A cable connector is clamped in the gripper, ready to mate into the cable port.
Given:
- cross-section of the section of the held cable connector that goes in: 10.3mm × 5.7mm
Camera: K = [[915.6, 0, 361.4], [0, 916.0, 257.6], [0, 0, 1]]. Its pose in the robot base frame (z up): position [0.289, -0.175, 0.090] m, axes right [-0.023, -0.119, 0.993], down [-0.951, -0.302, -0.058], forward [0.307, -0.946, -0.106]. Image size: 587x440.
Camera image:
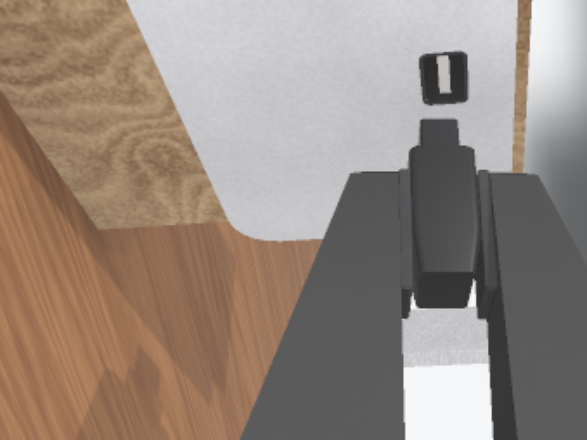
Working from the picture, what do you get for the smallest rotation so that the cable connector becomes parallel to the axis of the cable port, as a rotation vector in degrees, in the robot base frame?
[0, 0, 0]

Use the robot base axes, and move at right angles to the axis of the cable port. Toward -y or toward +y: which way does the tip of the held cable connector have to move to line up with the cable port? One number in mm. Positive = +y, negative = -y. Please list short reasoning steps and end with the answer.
Move to the right ≈ 1.7 mm, along [0.00, -0.01, 1.00]
Move further from the camera ≈ -6.3 mm, along [-0.21, -0.98, -0.01]
y: 1.7 × -0.01 + -6.3 × -0.98 = 6.2 mm
=> 6.2

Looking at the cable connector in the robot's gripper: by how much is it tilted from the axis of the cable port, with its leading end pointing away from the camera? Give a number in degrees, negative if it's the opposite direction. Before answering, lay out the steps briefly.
Leading end at [436, 138]
20 mm back along its center line: [442, 249]
If it were straight, that would be at [441, 249]
The difference has a component of 0.4 px further from the camera
At about 3.51 px/mm, that's 0.4 / 3.51 = 0.1 mm
Its tail end leans asin(0.1 / 20) = 0° that way
=> 0

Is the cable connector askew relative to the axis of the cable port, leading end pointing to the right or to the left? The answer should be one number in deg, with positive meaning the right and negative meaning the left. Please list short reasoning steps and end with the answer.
Leading end at [436, 138]
20 mm back along its center line: [442, 249]
If it were straight, that would be at [441, 249]
The difference has a component of 0.6 px to the right
At about 6.95 px/mm, that's 0.6 / 6.95 = 0.1 mm
Its tail end leans asin(0.1 / 20) = 0° that way
=> 0

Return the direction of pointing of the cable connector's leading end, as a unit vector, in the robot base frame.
[0.98, -0.21, 0.00]

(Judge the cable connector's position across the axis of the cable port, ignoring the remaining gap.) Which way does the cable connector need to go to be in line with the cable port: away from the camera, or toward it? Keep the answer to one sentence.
It needs to go toward the camera.

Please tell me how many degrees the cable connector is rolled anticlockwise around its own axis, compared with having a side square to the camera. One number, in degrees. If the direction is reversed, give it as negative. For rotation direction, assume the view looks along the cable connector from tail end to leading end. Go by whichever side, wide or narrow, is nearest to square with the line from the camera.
-6

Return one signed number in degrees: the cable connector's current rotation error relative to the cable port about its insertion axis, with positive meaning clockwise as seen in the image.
7

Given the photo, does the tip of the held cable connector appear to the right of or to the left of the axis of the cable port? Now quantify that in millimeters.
left, 1.7 mm

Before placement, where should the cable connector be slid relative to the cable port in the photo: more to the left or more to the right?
It should be slid more to the right.
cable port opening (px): [444, 79]
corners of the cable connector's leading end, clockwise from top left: [420, 117], [458, 117], [451, 158], [416, 158]
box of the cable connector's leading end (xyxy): [416, 117, 458, 158]
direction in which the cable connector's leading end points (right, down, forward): [0.00, -0.87, 0.50]
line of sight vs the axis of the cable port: 49 degrees
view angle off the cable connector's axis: 53 degrees
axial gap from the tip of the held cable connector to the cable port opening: 6.4 mm
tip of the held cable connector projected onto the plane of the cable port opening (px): [435, 106]
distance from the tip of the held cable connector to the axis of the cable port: 6.5 mm
